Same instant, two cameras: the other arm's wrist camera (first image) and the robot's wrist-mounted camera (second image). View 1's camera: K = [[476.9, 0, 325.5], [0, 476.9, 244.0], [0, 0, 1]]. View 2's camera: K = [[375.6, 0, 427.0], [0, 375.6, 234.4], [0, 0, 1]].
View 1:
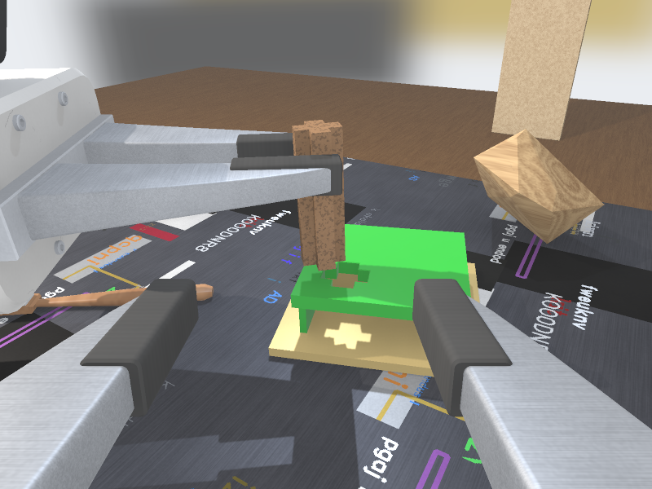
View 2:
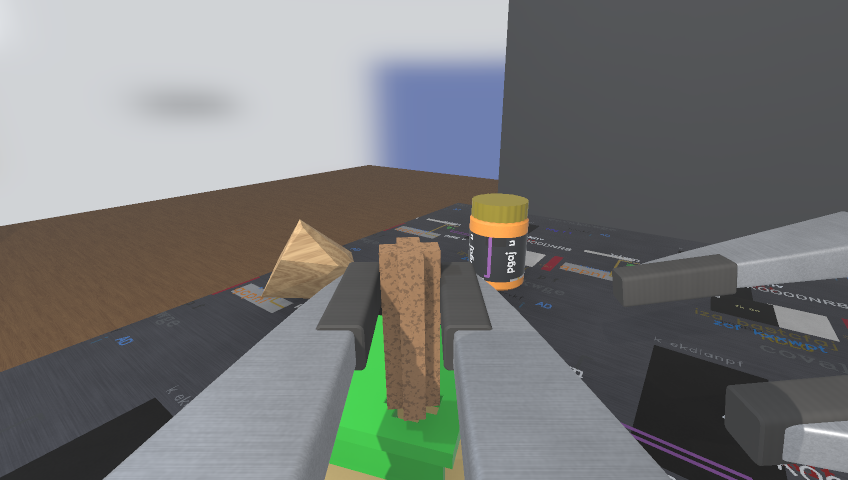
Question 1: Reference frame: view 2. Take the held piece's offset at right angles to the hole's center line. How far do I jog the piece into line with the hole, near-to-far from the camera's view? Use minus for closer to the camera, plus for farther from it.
+9.3 mm

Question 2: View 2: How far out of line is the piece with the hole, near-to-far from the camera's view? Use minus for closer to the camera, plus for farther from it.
-9.3 mm

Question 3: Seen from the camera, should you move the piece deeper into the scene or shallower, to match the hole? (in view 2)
Deeper

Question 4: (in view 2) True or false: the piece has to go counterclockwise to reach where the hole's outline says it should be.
False.

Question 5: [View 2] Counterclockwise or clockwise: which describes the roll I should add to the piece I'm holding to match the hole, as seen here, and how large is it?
Clockwise, 22.1°.

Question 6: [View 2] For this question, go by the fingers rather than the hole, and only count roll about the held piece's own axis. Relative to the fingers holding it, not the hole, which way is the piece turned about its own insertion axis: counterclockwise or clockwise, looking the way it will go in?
Counterclockwise

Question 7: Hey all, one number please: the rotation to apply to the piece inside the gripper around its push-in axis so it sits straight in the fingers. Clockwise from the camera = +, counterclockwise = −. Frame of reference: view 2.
5.6°

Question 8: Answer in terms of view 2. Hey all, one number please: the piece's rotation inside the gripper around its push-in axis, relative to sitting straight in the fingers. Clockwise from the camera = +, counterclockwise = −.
-5.6°
